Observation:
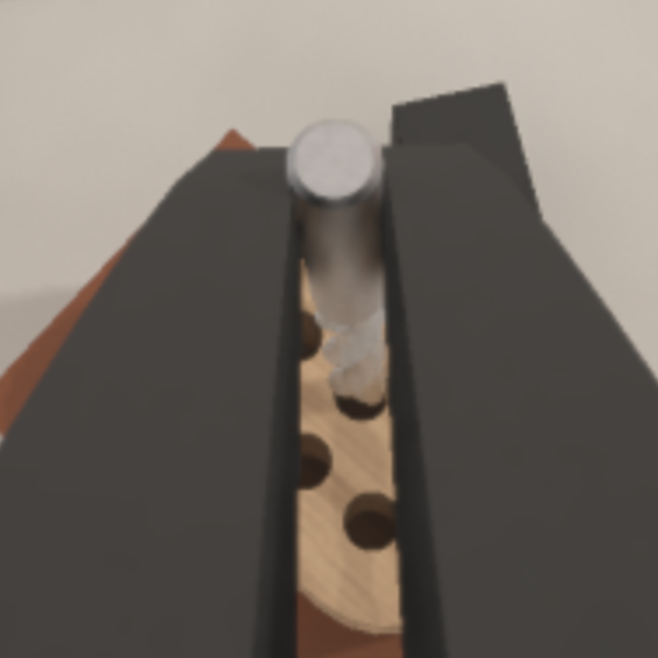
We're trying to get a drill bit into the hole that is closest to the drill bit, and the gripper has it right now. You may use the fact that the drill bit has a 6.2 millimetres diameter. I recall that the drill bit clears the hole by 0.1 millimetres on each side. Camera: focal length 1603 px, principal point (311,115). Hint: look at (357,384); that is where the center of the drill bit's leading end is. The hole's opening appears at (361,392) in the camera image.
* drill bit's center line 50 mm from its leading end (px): (345,267)
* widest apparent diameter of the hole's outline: 58 px
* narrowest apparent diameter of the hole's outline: 57 px
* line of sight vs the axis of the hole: 10.2°
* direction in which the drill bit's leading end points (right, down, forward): [0.05, 0.34, 0.94]

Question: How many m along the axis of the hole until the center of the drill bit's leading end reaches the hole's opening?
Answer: Hard to tell when looking along the axis: probably 0.0000 to 0.0080 m. A look from the side would settle it.
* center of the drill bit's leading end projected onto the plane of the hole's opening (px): (357,390)

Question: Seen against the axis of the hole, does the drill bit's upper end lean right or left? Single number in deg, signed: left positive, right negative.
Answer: 1.3
